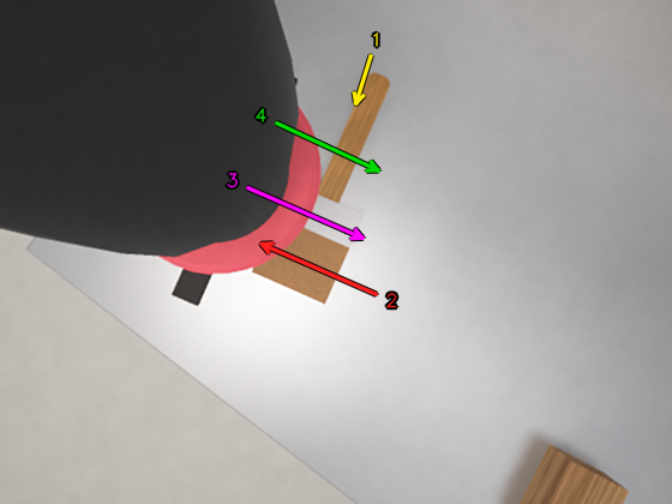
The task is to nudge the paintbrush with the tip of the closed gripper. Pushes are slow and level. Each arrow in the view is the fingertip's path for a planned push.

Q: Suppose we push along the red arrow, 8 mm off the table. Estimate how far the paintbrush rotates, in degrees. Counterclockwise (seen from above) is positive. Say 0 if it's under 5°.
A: -36
